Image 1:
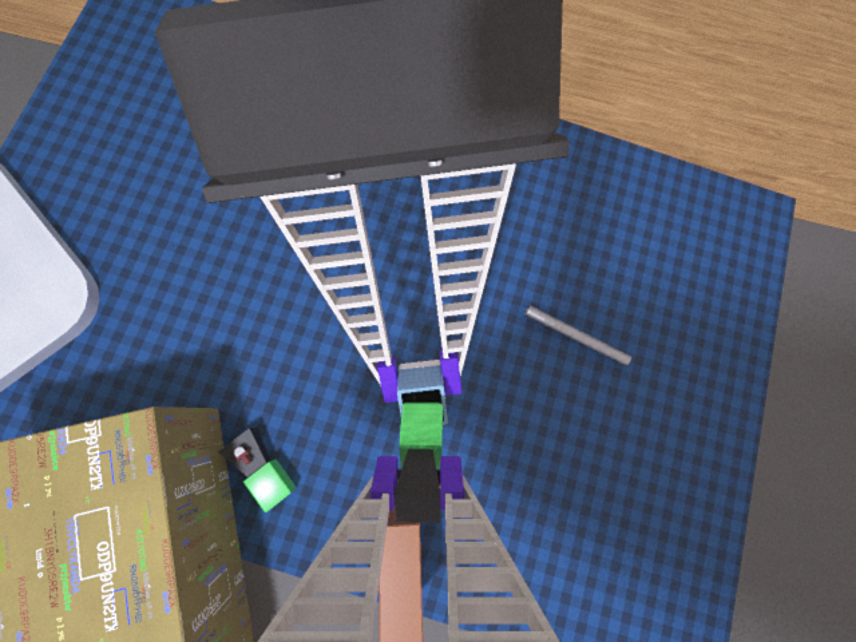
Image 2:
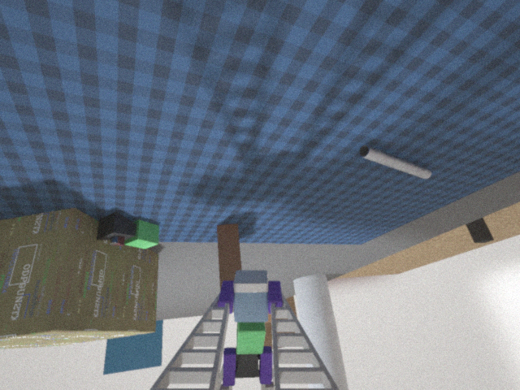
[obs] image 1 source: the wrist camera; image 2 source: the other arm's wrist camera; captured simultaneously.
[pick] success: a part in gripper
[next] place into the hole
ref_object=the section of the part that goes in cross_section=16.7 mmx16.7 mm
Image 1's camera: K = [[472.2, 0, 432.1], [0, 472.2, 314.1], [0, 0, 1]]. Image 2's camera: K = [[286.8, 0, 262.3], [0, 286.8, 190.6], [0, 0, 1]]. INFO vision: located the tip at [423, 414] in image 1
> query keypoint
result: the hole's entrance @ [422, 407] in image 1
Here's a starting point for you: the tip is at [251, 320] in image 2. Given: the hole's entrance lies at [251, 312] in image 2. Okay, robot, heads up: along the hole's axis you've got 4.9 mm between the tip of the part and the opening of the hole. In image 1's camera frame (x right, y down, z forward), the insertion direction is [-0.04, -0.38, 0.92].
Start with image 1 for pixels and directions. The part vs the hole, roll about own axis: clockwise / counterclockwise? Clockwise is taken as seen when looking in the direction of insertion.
Clockwise

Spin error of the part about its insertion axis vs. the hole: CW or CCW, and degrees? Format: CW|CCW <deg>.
CW 6

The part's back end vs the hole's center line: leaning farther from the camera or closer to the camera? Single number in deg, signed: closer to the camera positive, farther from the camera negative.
-19

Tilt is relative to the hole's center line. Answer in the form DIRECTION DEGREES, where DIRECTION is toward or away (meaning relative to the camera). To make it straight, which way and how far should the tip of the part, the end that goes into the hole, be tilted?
away 19

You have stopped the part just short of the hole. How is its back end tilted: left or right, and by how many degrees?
Left, 4°

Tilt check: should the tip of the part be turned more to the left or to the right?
left

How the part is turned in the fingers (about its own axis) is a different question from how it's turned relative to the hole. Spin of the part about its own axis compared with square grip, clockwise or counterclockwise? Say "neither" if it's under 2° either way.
neither
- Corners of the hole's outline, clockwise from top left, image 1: [400, 393], [440, 388], [444, 422], [405, 426]
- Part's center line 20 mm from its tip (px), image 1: [420, 456]
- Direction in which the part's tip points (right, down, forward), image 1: [0.03, -0.66, 0.75]
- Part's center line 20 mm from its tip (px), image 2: [249, 341]
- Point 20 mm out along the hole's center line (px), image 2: [251, 342]
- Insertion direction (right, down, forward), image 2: [0.00, -0.99, -0.11]
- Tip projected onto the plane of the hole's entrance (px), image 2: [251, 312]
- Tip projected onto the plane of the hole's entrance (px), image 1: [422, 408]
